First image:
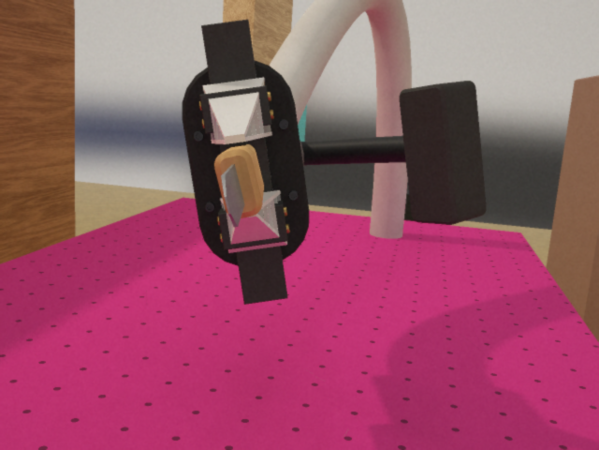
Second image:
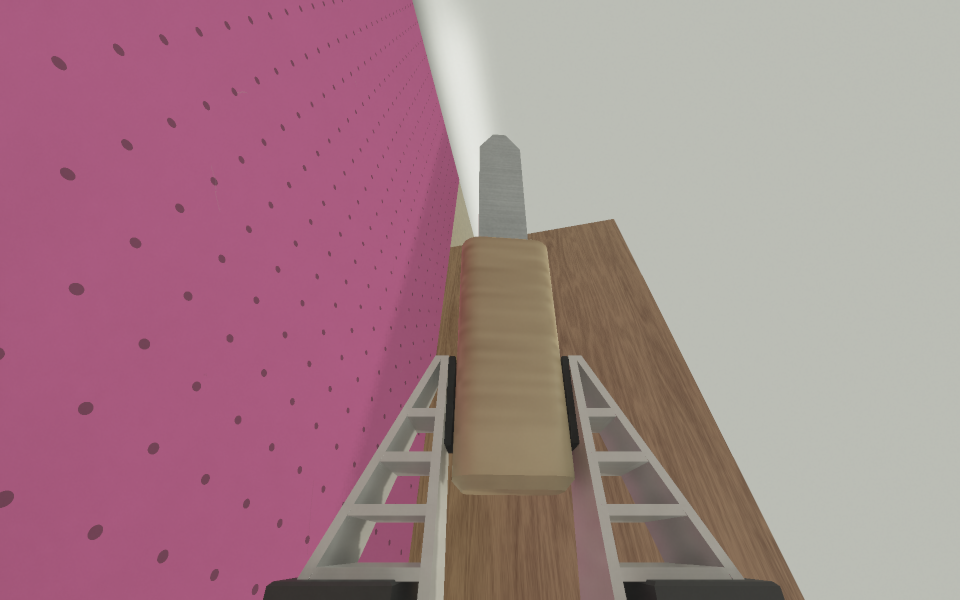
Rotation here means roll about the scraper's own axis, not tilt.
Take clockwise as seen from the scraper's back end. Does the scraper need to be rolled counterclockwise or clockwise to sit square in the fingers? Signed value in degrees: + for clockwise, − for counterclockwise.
-5
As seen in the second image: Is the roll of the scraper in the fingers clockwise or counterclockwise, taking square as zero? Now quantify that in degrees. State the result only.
5 degrees clockwise
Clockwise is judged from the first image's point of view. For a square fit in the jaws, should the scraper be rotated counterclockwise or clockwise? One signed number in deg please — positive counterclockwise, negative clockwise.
-5
